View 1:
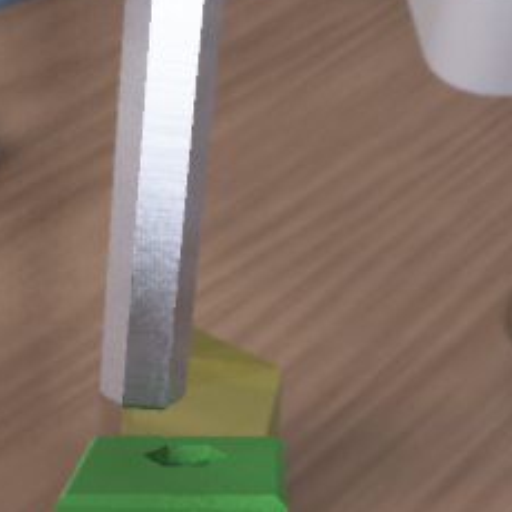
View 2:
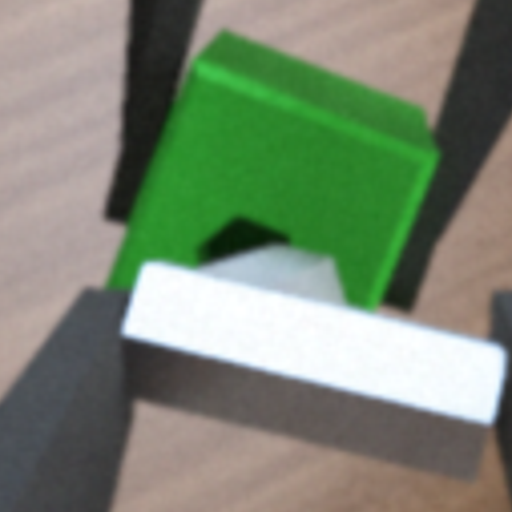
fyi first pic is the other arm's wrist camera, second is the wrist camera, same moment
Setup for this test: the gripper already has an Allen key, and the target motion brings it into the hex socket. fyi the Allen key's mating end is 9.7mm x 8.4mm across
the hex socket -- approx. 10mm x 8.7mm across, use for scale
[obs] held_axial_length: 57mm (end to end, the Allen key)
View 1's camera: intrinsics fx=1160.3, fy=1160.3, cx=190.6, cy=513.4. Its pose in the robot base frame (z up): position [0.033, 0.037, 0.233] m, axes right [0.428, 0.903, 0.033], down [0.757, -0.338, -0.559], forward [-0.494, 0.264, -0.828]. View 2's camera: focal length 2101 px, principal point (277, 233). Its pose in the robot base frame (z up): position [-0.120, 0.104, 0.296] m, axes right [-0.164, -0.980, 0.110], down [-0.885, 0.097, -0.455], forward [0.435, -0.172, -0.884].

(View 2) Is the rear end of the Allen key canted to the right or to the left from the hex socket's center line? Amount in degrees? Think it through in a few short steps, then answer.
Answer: Tip at (294, 297)
50 mm back along its center line: (215, 342)
If it were straight, that would be at (271, 442)
The difference has a component of 55.8 px to the left
At about 15.44 px/mm, that's 55.8 / 15.44 = 3.6 mm
Its rear end leans asin(3.6 / 50) = 4° that way, so its tip points to the right
So: left, 4 deg
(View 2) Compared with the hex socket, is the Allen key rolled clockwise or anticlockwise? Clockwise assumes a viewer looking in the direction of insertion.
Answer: anticlockwise
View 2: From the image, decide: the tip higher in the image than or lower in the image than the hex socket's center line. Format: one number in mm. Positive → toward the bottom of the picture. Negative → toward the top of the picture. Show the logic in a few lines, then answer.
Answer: Tip at (294, 297), hex socket at (246, 267)
Gap along the axis ≈ 6.8 mm
Pushed straight in, it lands at (296, 283)
Its miss has a component of 15.5 px toward the bottom of the picture
Scale that way ≈ 10.77 px/mm
Offset = 15.5 / 10.77 = 1.4 mm
So: 1.4
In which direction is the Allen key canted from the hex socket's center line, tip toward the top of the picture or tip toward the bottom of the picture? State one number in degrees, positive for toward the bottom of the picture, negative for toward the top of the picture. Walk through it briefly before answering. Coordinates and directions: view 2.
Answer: Tip at (294, 297)
50 mm back along its center line: (215, 342)
If it were straight, that would be at (271, 442)
The difference has a component of 97.8 px toward the top of the picture
At about 15.09 px/mm, that's 97.8 / 15.09 = 6.5 mm
Its rear end leans asin(6.5 / 50) = 7° that way, so its tip points toward the bottom of the picture
So: 7
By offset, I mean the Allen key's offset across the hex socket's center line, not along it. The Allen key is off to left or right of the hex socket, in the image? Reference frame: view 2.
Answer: Right
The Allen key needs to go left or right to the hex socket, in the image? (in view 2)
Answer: Left
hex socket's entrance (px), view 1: (185, 455)
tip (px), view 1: (142, 398)
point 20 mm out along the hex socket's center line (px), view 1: (183, 281)
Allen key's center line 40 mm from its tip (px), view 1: (173, 18)
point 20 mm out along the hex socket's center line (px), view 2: (233, 310)
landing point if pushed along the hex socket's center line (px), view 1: (143, 455)
